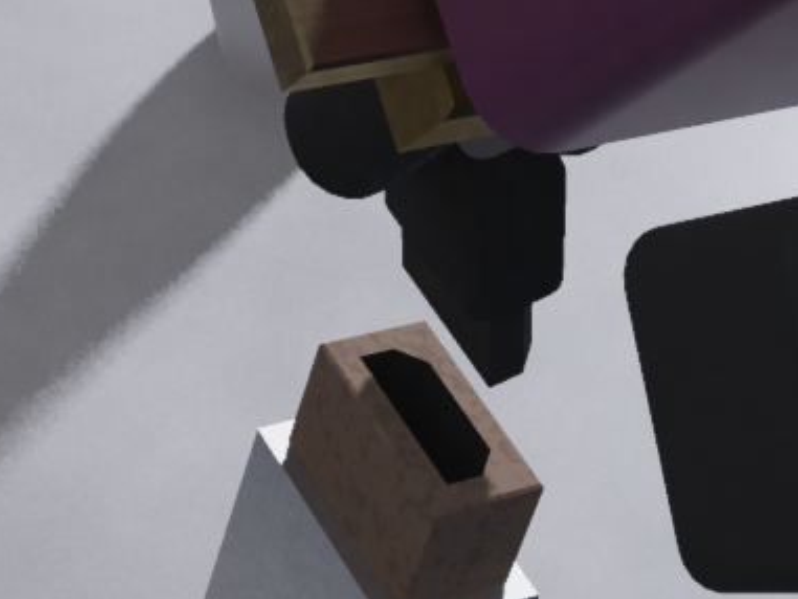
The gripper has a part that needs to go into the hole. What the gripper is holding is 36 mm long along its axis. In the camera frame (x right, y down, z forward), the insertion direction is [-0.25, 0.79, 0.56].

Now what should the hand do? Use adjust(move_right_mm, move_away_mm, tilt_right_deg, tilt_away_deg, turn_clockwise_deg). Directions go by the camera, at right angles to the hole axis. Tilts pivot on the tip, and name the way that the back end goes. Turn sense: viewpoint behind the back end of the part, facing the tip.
adjust(-0.7, -6.3, 12, 13, 0)
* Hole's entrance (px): (431,412)
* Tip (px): (472,315)
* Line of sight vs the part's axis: 38°
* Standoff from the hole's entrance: 0.97 cm
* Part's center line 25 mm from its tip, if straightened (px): (534,145)
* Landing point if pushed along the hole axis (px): (450,377)
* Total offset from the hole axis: 0.64 cm
